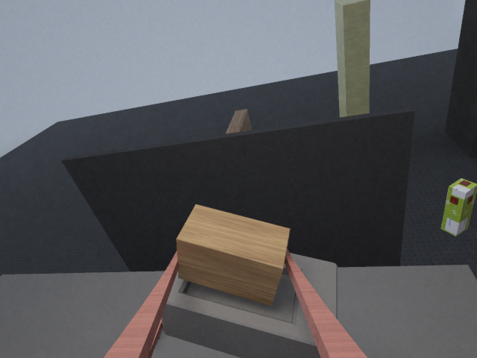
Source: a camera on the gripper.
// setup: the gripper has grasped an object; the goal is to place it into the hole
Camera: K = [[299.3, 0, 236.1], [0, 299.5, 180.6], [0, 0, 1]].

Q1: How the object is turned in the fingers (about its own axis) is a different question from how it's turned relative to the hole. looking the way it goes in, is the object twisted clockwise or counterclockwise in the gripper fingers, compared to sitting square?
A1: clockwise
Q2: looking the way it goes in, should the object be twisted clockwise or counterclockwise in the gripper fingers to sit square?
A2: counterclockwise
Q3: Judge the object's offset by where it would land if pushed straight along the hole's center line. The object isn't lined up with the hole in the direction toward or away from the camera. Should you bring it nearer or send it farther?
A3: Nearer
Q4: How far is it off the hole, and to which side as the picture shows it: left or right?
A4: 7.2 mm to the left
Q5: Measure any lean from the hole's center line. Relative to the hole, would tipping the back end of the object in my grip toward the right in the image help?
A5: No
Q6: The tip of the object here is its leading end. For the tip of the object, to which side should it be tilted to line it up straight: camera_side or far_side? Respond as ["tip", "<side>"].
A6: ["tip", "camera_side"]
